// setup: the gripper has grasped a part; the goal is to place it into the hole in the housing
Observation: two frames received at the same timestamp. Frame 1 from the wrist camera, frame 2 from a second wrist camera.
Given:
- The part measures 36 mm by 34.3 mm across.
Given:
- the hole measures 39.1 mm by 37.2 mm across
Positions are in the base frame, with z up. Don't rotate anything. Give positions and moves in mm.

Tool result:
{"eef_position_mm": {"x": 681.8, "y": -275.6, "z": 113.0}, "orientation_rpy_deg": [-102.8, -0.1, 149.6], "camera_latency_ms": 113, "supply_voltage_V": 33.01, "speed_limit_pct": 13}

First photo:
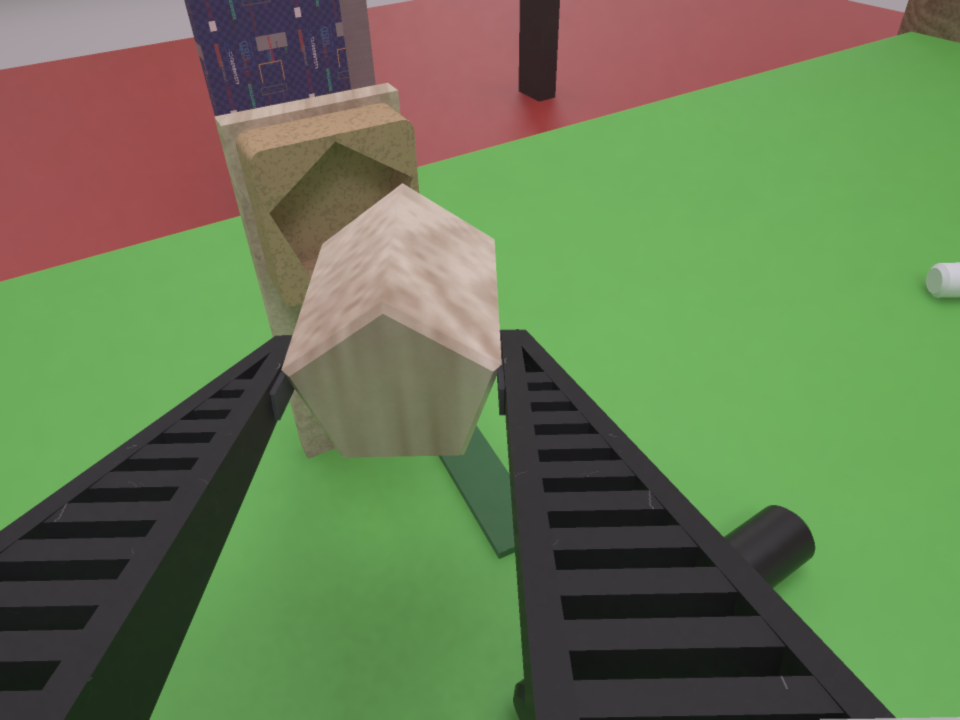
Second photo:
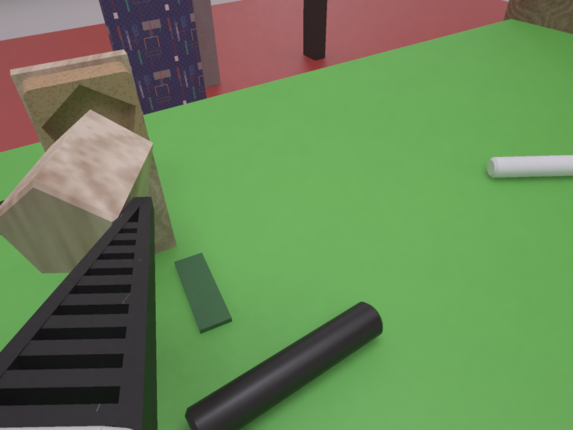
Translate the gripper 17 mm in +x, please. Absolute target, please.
{"x": 698.8, "y": -275.6, "z": 113.0}
